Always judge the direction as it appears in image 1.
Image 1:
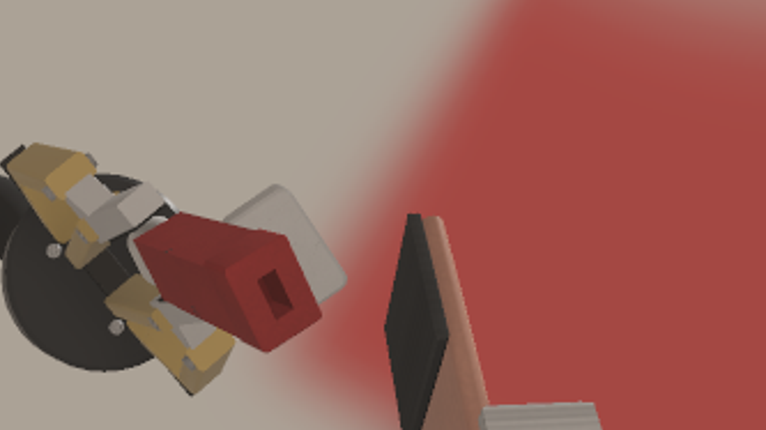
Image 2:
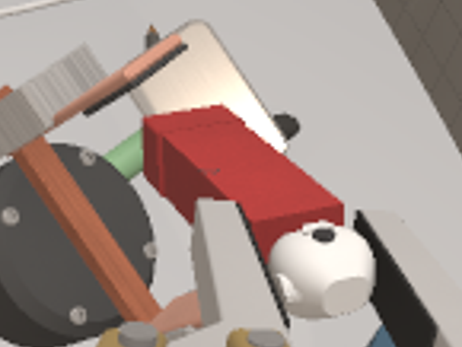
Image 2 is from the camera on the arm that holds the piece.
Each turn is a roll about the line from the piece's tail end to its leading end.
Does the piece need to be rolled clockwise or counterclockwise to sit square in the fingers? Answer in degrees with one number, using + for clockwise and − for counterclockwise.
-9.6
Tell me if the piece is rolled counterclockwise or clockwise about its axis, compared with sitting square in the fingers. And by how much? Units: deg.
9.6° clockwise
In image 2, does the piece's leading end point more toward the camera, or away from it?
Away
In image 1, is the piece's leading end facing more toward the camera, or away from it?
Toward
